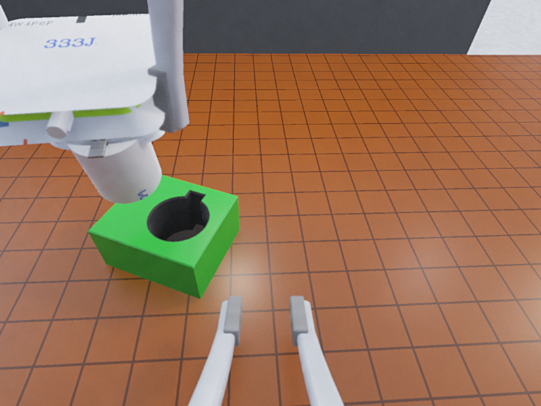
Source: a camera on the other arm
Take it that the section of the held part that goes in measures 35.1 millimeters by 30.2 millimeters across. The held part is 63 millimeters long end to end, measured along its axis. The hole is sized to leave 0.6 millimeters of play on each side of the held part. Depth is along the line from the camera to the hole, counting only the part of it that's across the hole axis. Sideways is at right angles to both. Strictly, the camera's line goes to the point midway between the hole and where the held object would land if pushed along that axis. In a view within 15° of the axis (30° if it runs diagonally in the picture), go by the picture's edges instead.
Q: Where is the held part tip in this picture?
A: [130, 179]
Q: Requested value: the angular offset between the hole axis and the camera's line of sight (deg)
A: 43.7 deg
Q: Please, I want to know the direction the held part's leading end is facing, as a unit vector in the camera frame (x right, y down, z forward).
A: [-0.02, 0.57, 0.82]
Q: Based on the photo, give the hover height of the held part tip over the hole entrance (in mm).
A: 25.1 mm
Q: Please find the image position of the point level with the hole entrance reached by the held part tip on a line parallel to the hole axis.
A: [143, 214]
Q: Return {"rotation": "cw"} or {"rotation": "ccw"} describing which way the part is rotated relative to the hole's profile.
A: {"rotation": "ccw"}
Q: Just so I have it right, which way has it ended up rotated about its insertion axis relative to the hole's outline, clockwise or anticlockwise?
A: Anticlockwise
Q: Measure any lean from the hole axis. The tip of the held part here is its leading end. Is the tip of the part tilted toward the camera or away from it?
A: away
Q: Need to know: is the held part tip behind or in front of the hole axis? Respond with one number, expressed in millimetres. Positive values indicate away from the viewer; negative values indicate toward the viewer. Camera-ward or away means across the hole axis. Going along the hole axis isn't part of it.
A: 9.3
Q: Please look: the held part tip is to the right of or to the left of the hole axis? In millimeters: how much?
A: Left, 17.1 mm
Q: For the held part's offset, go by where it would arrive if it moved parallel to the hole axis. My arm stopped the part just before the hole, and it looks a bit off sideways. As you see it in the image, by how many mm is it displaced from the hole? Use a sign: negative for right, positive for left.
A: +17.1 mm
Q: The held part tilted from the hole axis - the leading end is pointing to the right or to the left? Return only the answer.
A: Right
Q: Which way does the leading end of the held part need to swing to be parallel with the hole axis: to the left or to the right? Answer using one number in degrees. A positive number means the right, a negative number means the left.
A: -4.2
